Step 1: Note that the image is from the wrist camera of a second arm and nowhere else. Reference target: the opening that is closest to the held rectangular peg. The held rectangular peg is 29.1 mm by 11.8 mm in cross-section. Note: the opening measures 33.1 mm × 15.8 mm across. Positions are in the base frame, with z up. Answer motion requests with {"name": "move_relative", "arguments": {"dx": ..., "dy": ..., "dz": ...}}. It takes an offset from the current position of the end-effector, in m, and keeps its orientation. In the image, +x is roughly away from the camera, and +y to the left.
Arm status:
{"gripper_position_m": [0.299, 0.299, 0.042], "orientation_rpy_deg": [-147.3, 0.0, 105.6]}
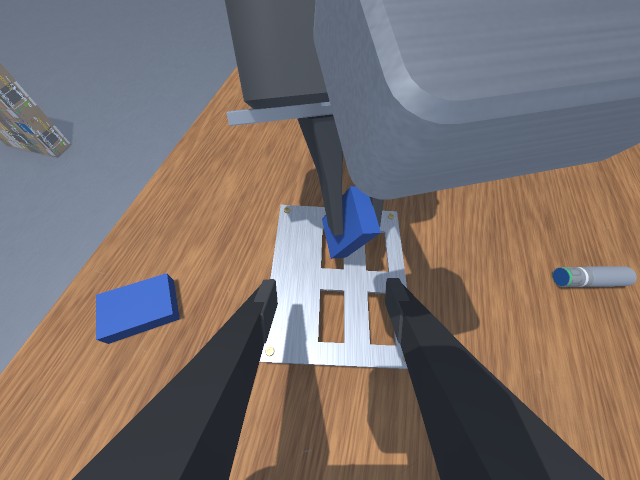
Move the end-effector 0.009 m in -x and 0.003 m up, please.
{"name": "move_relative", "arguments": {"dx": -0.009, "dy": 0.000, "dz": 0.003}}
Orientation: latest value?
[-147.3, 0.0, 105.6]
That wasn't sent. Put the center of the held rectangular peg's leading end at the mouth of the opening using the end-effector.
{"name": "move_relative", "arguments": {"dx": -0.002, "dy": 0.000, "dz": -0.010}}
